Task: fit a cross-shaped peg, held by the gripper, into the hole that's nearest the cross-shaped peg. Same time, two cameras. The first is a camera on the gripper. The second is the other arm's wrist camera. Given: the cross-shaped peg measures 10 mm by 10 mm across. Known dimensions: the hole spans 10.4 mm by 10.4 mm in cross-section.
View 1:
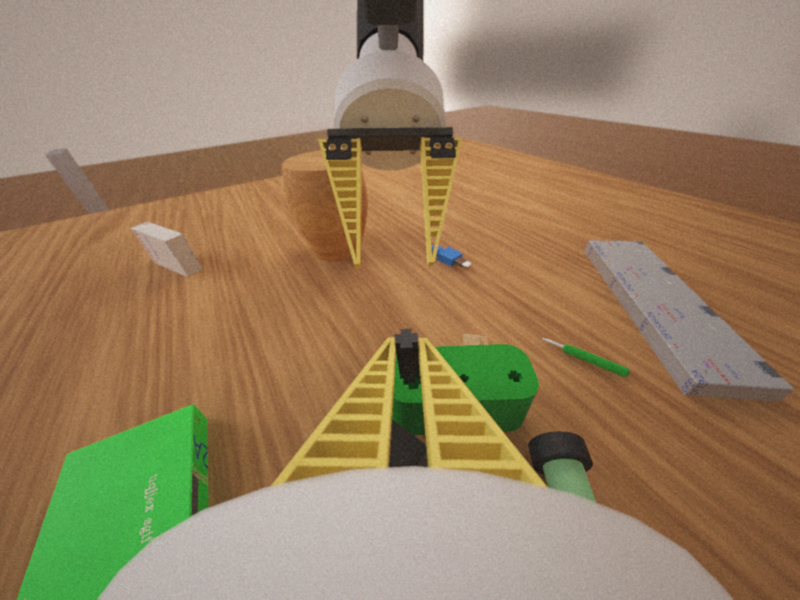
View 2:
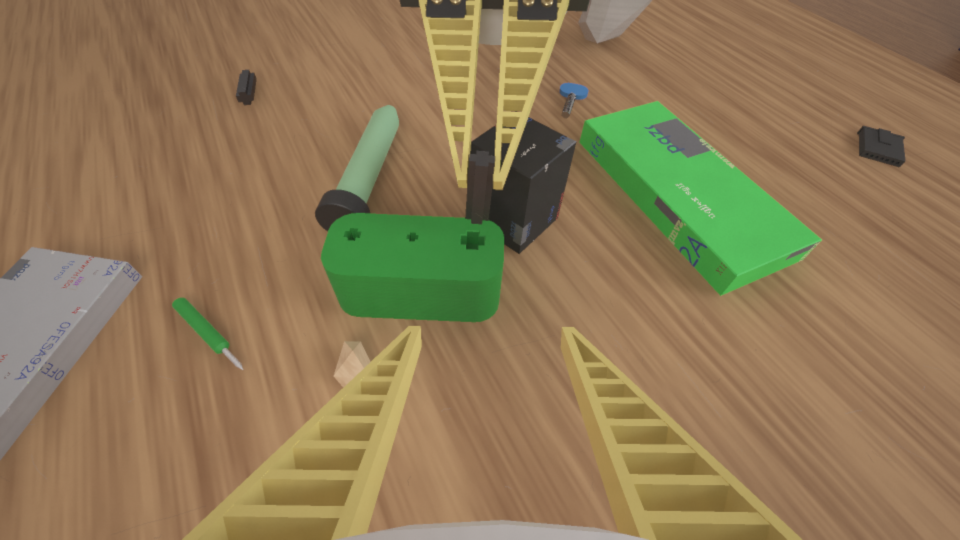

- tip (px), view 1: x=410, y=373
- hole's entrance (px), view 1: x=413, y=379
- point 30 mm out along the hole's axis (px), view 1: x=412, y=341
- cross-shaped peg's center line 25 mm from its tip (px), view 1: x=406, y=343
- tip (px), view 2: x=476, y=216
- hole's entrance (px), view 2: x=472, y=239
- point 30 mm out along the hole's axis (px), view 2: x=473, y=189
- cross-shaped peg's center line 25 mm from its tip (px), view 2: x=481, y=167
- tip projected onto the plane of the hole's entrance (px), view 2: x=476, y=233
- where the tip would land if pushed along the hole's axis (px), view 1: x=410, y=386
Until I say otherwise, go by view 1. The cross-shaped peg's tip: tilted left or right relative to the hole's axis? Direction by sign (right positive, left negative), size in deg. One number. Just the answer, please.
2
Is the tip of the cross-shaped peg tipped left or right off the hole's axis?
right
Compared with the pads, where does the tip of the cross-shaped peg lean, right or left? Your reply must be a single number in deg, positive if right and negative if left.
4
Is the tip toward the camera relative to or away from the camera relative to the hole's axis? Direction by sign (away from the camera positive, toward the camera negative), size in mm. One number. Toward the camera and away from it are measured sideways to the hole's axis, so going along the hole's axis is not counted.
-4
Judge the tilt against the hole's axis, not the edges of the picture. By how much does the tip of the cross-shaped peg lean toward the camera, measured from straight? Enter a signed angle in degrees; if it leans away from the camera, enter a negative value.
-6°
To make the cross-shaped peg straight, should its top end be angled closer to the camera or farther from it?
It should be angled farther from the camera.
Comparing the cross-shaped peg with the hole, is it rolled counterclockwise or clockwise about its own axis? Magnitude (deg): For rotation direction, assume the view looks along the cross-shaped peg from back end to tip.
0 deg
